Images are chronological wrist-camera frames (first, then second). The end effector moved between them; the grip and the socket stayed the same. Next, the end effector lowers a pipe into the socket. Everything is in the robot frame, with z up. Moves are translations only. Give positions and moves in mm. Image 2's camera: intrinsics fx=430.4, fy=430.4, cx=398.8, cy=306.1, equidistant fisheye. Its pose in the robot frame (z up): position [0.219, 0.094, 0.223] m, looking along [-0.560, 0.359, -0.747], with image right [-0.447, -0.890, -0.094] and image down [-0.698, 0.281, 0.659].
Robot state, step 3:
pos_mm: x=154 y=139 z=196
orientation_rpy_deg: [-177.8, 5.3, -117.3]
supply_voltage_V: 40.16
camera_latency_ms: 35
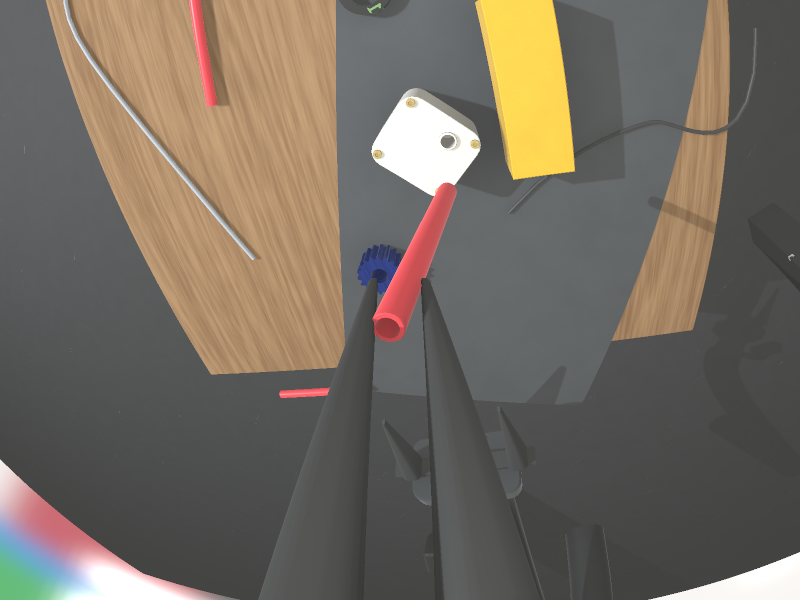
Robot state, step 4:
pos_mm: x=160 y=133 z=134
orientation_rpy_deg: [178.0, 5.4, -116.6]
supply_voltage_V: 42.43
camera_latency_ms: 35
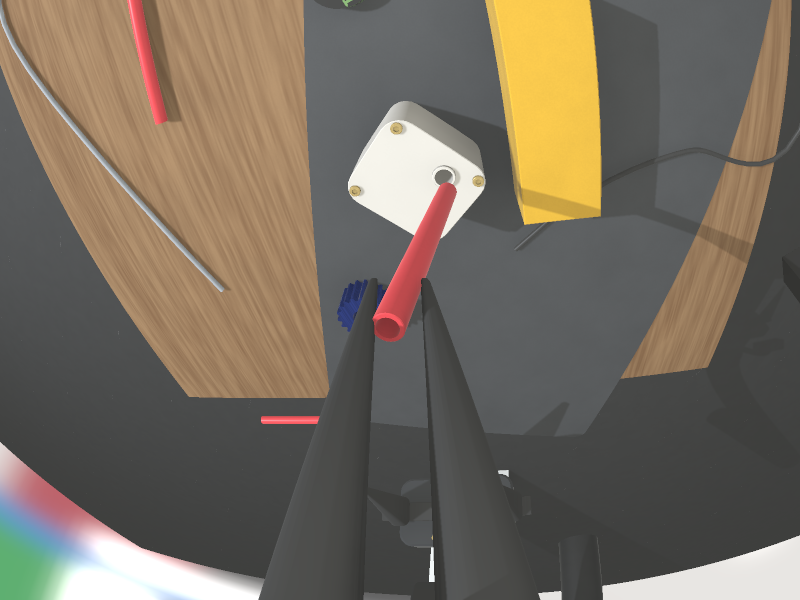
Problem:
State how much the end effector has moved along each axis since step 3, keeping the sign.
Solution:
x=6 y=-6 z=-62

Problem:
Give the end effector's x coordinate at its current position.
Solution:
160 mm
